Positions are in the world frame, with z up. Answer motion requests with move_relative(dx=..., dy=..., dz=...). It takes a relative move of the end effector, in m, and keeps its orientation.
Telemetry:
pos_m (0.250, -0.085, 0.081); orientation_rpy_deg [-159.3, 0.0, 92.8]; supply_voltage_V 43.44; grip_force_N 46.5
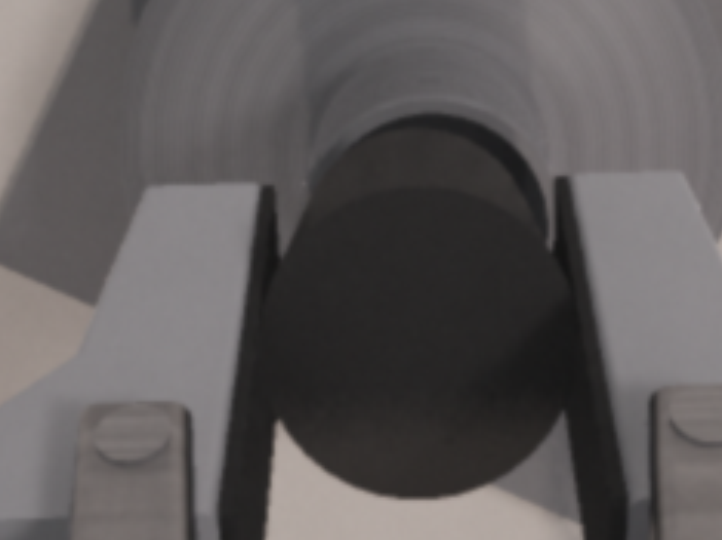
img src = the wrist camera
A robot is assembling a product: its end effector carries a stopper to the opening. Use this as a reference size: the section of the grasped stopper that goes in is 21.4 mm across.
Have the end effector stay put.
move_relative(dx=0.000, dy=0.000, dz=0.000)
